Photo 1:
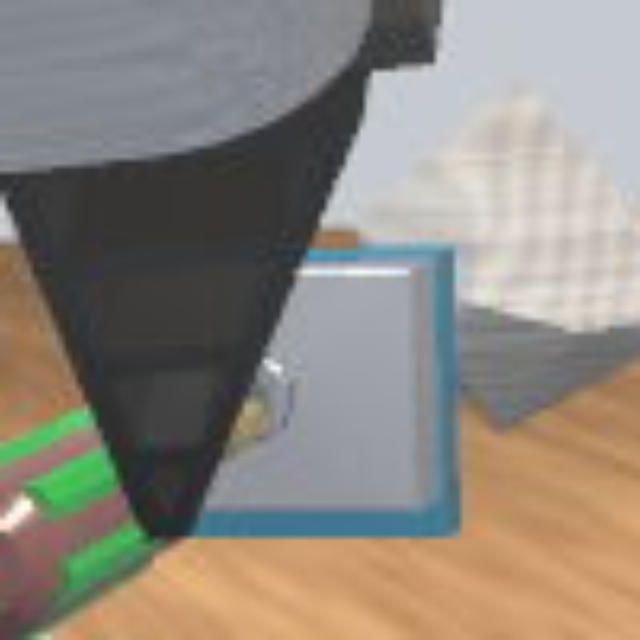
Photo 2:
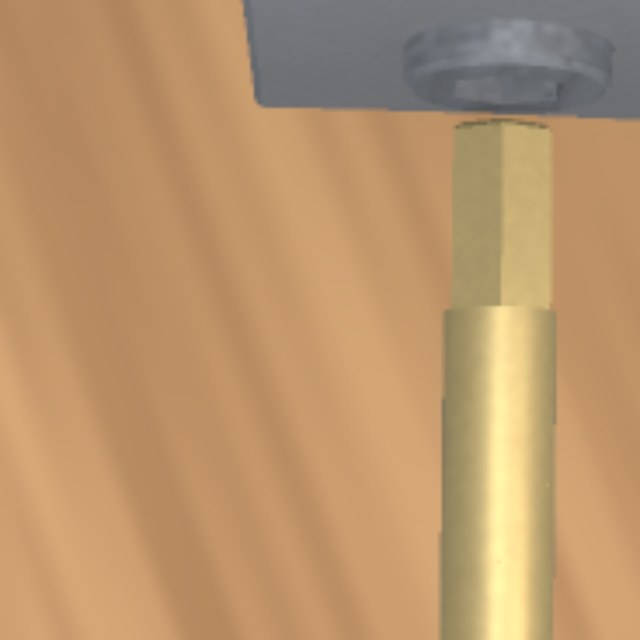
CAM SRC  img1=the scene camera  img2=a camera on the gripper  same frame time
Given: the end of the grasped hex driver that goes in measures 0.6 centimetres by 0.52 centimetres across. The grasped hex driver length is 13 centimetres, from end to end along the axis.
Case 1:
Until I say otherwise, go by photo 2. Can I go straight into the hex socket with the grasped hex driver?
No. Twist the grasped hex driver 5 deg clockwise, as seen from its tail end. Move the grasped hex driver 2.5 mm to the near side. Then slide it straight in.
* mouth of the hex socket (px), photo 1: (247, 399)
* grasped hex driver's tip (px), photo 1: (245, 420)
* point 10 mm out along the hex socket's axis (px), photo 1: (230, 408)
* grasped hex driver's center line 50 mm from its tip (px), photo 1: (154, 469)
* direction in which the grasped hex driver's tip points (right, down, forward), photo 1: [0.15, -0.14, 0.98]
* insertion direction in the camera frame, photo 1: [0.16, -0.14, 0.98]
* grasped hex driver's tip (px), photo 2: (502, 129)
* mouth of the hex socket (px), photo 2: (508, 90)
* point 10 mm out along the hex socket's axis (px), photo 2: (506, 277)
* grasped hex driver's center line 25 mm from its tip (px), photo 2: (496, 596)
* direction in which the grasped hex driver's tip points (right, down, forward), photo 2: [0.01, -1.00, 0.03]
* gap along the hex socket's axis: 1.5 mm
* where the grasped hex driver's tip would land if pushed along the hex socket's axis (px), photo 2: (502, 101)
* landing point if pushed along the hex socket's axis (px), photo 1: (248, 419)
